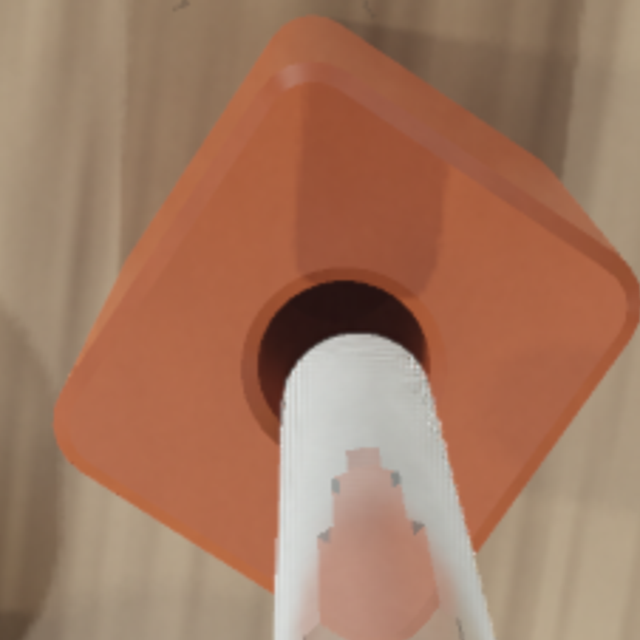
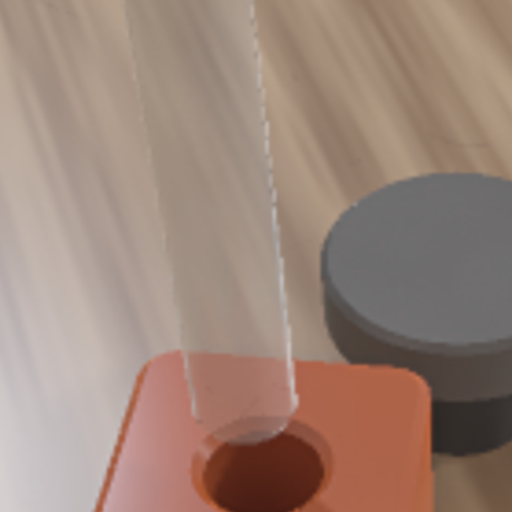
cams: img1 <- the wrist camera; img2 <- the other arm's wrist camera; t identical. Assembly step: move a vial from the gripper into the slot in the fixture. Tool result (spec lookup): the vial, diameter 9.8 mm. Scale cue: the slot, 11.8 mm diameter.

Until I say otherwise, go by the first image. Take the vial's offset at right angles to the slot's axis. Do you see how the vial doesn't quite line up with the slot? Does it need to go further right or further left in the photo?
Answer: It needs to go further left.
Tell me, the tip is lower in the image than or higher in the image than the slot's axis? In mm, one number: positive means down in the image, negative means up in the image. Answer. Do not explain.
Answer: +0.7
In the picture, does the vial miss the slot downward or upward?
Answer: It misses downward in the picture.
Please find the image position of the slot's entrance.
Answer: (343, 369)
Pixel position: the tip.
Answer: (357, 404)
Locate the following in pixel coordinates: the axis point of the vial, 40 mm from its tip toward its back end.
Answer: (378, 601)
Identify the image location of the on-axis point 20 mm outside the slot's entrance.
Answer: (348, 442)
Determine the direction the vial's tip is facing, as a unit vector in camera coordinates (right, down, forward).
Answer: [0.00, -0.24, 0.97]
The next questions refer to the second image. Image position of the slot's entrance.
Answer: (262, 466)
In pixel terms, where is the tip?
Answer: (245, 410)
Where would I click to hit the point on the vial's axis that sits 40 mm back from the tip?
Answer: (196, 57)
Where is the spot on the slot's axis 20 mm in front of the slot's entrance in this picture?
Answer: (243, 316)
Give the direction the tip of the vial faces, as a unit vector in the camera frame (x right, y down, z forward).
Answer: [-0.06, 0.65, 0.76]
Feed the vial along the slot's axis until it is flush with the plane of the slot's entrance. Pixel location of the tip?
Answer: (252, 464)
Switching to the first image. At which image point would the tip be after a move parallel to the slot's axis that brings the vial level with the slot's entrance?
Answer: (355, 378)
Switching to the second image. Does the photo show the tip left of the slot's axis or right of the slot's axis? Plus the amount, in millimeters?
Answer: left, 0.9 mm
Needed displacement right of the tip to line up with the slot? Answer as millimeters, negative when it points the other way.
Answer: +0.9
